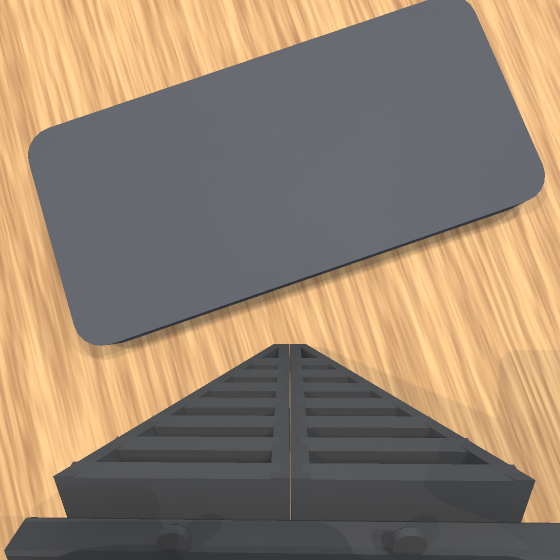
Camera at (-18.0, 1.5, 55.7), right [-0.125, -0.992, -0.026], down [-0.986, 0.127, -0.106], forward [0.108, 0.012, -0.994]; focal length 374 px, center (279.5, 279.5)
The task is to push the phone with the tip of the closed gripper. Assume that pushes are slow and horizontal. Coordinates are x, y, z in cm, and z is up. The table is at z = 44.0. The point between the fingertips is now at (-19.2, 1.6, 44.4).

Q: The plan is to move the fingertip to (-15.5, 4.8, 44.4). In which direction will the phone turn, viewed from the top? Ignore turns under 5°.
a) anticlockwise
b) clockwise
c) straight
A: b

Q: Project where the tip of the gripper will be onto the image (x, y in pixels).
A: (172, 253)
